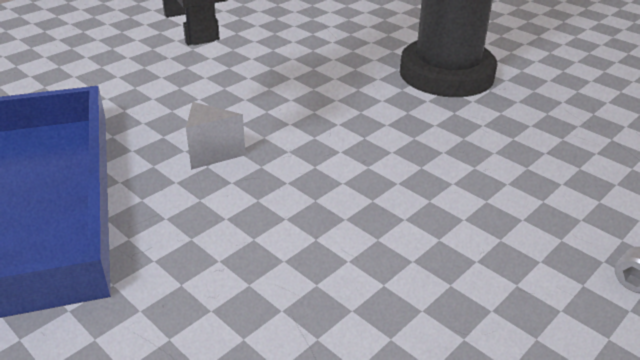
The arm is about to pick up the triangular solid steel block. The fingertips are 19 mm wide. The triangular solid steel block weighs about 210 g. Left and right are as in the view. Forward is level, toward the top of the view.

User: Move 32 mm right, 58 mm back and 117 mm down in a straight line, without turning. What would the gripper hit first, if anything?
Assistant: The triangular solid steel block
